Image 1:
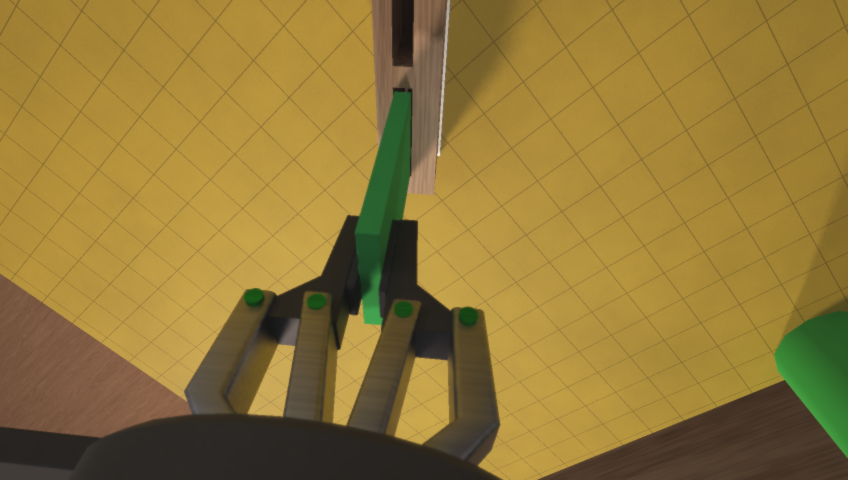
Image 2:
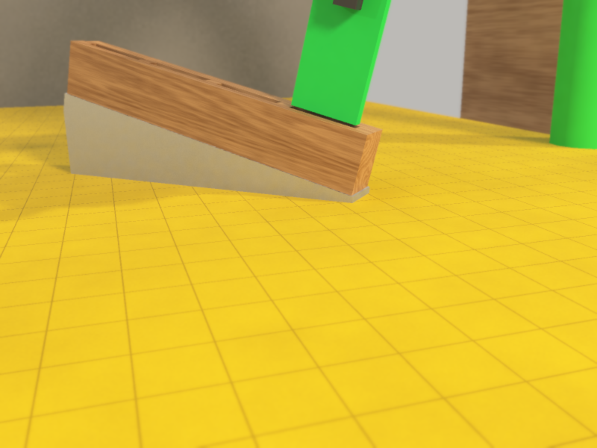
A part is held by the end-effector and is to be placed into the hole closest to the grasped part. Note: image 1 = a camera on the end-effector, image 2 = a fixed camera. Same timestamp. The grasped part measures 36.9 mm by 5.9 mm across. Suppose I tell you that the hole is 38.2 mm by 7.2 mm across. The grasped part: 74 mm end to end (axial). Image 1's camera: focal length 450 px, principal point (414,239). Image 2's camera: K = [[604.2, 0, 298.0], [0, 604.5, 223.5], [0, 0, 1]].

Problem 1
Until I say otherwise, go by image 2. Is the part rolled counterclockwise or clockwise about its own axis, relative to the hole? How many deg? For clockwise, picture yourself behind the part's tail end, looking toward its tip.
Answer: 0 degrees
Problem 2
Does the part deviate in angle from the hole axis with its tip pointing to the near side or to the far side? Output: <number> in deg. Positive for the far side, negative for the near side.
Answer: 0
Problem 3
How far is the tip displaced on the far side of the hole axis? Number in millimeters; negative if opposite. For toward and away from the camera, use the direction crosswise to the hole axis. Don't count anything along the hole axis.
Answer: 0
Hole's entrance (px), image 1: (402,135)
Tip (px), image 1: (402,137)
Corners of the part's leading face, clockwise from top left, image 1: (394,91), (411,92), (410,177), (395,176)
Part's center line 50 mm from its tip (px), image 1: (384,223)
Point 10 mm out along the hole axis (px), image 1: (399,149)
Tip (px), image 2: (324,114)
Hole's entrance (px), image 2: (323,116)
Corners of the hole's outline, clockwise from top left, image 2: (288,107), (294,106), (360,126), (355,128)
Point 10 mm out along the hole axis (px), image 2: (328,97)
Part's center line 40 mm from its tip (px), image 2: (343,34)
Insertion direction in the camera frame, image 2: [-0.21, 0.91, 0.37]
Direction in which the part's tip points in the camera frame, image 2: [-0.21, 0.90, 0.38]
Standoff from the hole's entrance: 1 mm
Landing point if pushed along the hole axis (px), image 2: (324,116)
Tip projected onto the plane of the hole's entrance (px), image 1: (403,135)
